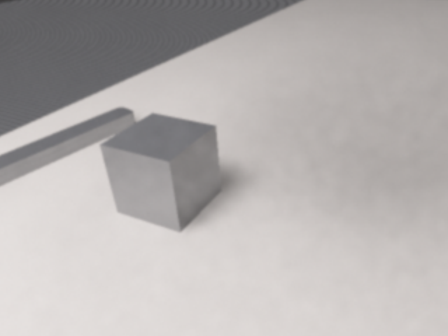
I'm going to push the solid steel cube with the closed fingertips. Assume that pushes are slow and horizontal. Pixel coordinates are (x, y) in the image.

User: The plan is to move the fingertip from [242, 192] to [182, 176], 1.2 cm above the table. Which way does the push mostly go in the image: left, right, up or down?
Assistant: left

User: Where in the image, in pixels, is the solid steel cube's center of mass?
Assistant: [165, 169]

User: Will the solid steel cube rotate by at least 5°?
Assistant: Yes.
